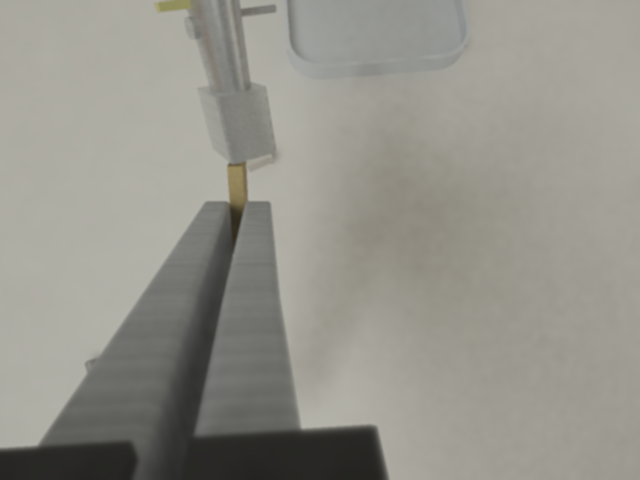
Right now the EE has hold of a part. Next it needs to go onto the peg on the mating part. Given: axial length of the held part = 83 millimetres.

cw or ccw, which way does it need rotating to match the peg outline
cw
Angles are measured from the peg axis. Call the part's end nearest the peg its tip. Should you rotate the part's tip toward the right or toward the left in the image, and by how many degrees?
Toward the left, 9°
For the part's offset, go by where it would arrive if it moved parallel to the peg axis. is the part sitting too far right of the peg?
yes
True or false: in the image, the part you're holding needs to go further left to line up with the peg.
True
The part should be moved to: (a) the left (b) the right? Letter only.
a
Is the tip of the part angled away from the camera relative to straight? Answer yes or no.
yes
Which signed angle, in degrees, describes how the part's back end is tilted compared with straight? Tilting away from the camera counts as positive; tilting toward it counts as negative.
-3°
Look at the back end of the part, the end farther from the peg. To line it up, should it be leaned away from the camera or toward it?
Away
